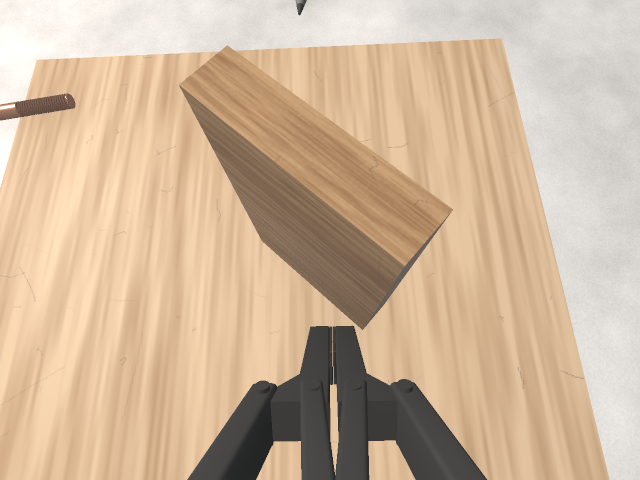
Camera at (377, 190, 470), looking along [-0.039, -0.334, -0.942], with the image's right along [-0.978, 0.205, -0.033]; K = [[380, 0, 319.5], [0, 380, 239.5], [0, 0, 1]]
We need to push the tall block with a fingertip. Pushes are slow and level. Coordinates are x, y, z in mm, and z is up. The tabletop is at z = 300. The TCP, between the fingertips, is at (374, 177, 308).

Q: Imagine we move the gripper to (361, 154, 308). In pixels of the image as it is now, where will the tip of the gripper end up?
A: (350, 280)

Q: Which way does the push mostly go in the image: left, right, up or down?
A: up

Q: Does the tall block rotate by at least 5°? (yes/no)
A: yes

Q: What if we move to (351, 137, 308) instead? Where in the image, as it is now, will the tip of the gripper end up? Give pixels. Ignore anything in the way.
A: (363, 241)

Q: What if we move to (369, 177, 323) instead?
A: (345, 335)
